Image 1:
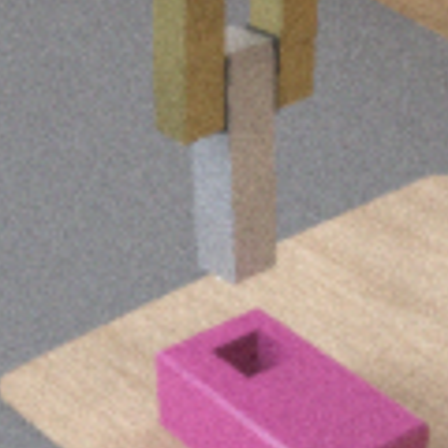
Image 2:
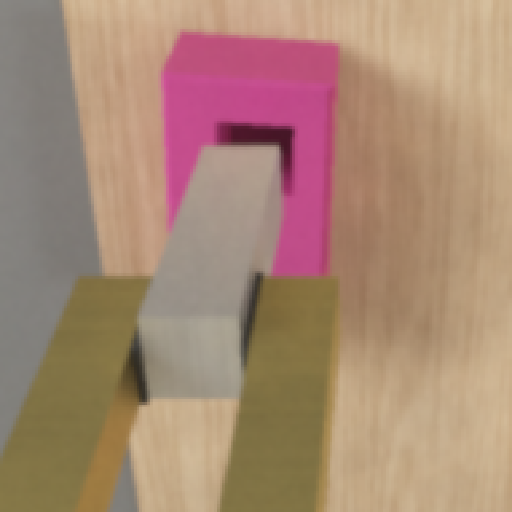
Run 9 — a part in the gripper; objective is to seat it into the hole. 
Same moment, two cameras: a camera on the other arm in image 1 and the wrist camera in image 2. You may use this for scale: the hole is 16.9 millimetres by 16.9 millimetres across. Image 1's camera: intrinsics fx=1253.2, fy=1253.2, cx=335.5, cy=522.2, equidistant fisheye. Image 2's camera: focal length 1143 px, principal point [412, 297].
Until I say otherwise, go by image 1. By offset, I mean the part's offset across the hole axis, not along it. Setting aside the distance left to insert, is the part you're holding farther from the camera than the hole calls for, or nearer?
Farther
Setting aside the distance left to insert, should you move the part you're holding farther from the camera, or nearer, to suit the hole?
Nearer
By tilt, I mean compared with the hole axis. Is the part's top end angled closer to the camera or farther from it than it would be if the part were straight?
It's angled farther from the camera.
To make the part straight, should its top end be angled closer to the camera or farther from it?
It should be angled closer to the camera.
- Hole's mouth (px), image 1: [253, 353]
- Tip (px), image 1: [237, 265]
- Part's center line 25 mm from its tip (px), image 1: [234, 181]
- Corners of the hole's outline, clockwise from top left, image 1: [209, 350], [258, 328], [296, 355], [248, 379]
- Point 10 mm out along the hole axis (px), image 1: [253, 322]
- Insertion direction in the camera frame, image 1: [-0.04, 0.73, 0.69]
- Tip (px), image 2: [244, 180]
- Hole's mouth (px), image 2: [255, 159]
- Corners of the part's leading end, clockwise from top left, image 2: [203, 146], [279, 146], [283, 214], [210, 214]
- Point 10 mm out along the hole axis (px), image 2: [249, 180]
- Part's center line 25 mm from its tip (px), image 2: [227, 239]
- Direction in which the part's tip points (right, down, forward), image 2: [-0.01, -0.51, 0.86]
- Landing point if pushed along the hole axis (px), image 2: [257, 129]
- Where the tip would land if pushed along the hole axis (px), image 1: [238, 340]
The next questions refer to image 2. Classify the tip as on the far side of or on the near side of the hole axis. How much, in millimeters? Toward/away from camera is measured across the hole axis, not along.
7 mm to the near side
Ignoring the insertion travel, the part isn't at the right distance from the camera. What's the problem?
It's too close to the camera.
